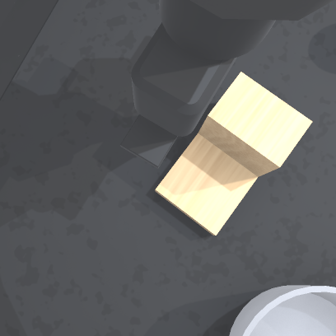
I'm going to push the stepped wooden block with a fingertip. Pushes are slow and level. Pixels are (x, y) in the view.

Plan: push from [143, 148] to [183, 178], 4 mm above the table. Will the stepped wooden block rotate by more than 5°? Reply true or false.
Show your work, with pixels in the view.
In the view, it goes mostly right.
The center of mass is at [236, 144]. Projected to the push's height, it's at [230, 149].
The push's line passes below the center of mass.
Pushing right, below the center of mass, turns it counterclockwise.
Answer: true
